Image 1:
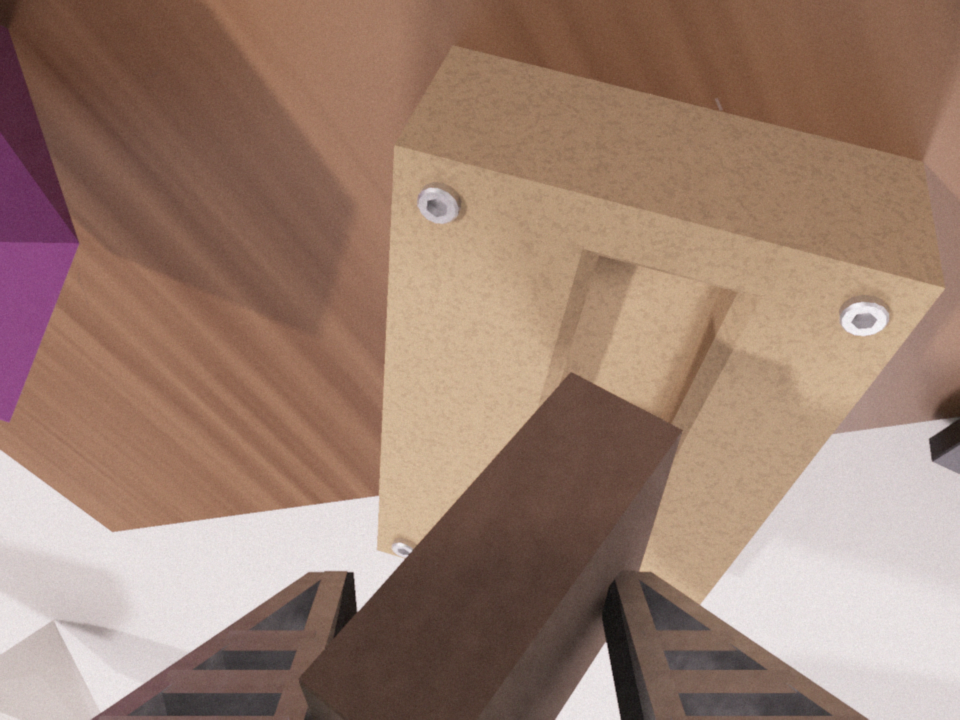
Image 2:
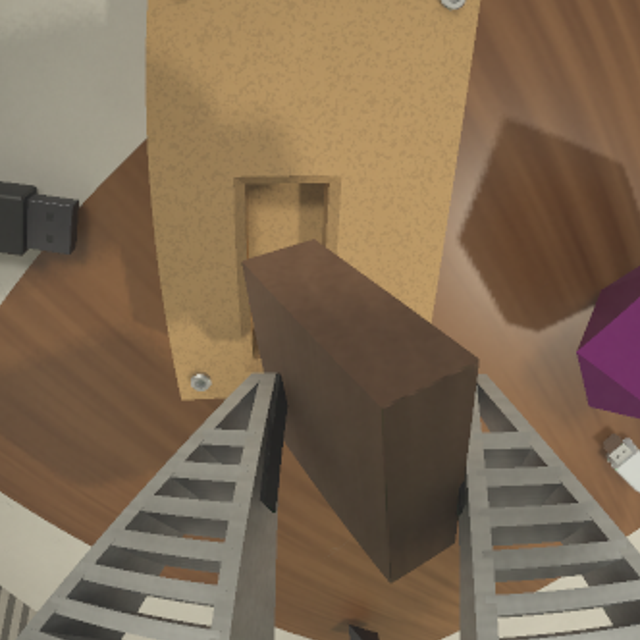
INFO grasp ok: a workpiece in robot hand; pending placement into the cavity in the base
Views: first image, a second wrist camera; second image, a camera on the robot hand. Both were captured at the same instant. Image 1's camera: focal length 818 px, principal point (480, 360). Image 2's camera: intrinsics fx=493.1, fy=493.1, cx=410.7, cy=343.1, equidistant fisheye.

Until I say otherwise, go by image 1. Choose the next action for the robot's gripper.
Tilt the workpiece's tail end 21° right, pivoting on its leading end. Roll it 7° clockwise, as seen from its tail end. Move the workpiece 2.6 mm farther from the camera. Then push it straight in.

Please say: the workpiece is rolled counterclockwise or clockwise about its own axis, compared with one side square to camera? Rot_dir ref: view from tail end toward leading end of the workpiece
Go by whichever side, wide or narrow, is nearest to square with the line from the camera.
Counterclockwise
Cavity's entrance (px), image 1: (621, 395)
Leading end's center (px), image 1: (603, 502)
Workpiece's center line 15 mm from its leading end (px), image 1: (528, 604)
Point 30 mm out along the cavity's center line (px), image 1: (580, 610)
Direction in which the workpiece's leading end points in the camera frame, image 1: [0.59, -0.59, 0.55]
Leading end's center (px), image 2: (292, 344)
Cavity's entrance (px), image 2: (286, 282)
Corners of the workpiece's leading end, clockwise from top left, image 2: (241, 260), (313, 238), (332, 407), (277, 432)
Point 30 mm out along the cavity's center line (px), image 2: (296, 374)
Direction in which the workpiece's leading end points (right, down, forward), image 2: [-0.59, -0.48, 0.65]
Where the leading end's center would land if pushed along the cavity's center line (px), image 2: (287, 294)
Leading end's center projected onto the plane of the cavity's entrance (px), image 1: (626, 382)

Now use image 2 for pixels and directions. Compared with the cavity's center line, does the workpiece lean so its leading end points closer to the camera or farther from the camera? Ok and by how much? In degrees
0°

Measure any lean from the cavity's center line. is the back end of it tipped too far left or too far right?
right

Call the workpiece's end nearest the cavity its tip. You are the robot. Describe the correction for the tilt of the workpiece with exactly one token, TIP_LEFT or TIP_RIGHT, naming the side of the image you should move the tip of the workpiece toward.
TIP_RIGHT
